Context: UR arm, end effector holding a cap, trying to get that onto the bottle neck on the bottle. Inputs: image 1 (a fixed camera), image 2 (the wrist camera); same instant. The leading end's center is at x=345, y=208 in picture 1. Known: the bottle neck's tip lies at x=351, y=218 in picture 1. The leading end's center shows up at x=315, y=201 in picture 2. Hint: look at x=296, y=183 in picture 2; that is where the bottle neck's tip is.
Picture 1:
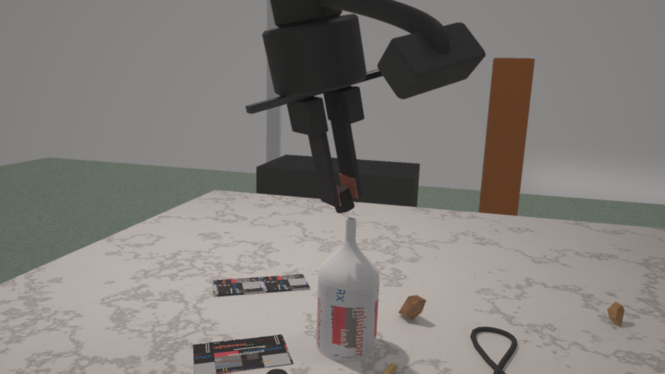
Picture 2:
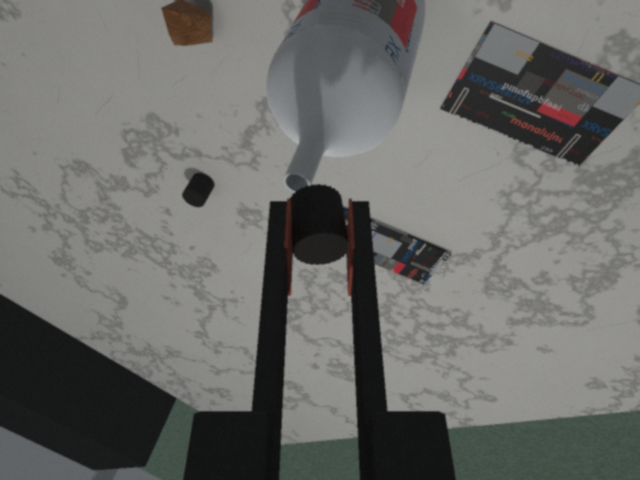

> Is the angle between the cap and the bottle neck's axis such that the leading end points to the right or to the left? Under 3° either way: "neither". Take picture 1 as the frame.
right
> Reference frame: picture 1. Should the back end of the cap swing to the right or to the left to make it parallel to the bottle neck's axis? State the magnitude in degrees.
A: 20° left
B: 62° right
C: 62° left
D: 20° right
D
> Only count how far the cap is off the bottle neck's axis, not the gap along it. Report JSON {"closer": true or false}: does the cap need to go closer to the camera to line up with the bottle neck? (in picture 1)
{"closer": false}
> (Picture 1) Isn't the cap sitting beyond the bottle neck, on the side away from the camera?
No
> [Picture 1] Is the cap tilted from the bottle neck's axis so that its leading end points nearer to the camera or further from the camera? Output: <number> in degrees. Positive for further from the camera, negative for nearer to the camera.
7
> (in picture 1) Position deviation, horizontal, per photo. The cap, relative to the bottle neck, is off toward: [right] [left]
Left
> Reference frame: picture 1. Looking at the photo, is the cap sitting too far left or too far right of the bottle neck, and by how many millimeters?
Too far left, 5 mm
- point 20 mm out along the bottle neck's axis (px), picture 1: x=352, y=197
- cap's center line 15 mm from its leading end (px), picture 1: x=340, y=193
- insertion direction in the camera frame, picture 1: [-0.03, 0.98, 0.21]
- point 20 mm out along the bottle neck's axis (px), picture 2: x=279, y=224
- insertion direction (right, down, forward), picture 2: [0.25, -0.74, 0.62]
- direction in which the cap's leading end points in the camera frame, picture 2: [-0.10, -0.82, 0.56]
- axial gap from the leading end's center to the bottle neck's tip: 12 mm
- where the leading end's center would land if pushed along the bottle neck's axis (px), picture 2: x=323, y=178
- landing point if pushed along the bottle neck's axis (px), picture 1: x=345, y=221
